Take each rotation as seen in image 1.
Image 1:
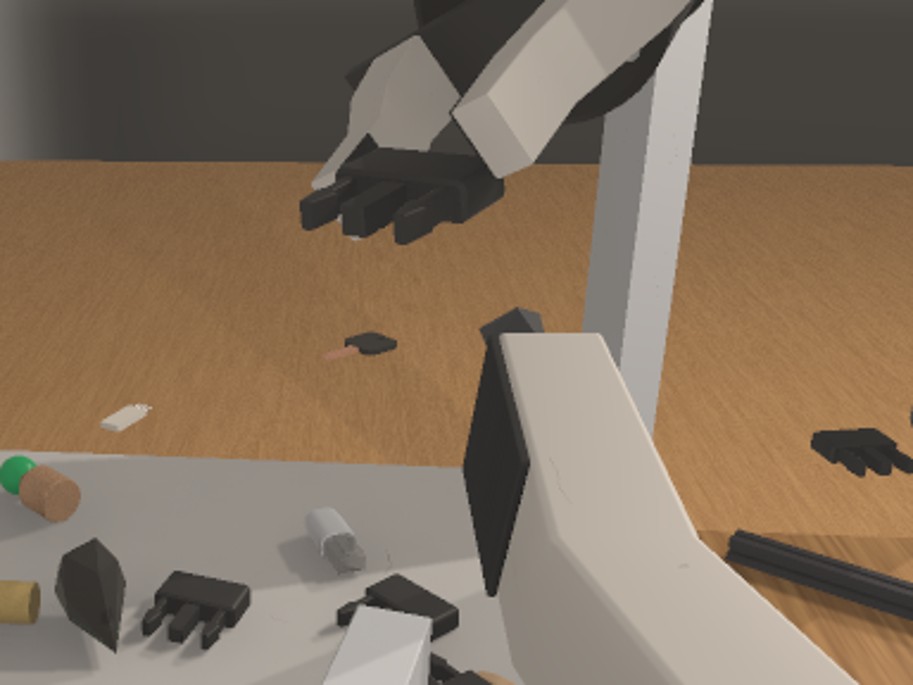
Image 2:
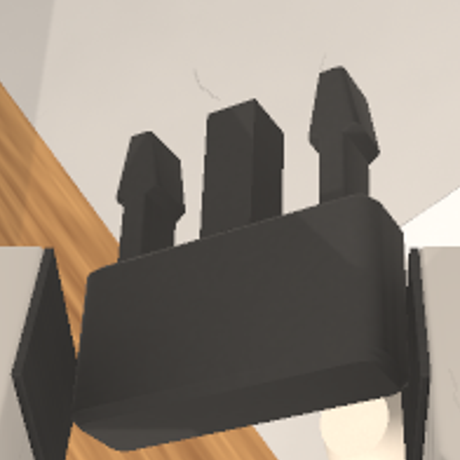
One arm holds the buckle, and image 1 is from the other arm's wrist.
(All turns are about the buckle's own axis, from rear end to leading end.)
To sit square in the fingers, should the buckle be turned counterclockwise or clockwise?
counterclockwise
